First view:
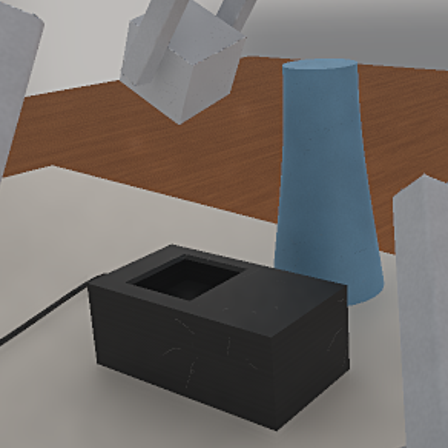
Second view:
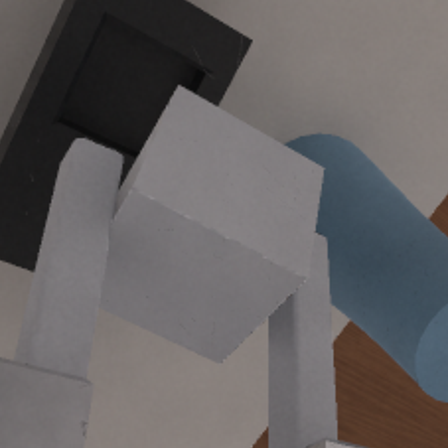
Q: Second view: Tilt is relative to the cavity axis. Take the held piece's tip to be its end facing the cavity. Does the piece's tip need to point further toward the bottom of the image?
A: Yes

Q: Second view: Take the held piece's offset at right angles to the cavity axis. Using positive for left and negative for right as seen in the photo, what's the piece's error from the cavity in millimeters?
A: -4.9 mm

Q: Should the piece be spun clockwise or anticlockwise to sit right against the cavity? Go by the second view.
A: clockwise

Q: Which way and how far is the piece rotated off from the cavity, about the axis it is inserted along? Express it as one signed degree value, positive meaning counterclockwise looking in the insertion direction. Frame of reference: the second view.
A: +2.7°

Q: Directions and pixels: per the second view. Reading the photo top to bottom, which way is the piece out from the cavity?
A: Toward the bottom

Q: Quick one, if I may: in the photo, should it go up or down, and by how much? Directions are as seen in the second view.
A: Up, 1.1 mm

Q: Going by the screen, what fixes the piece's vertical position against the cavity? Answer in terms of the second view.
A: Bring it higher

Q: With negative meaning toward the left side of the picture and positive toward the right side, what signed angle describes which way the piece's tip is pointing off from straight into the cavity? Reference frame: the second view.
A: +25.7°
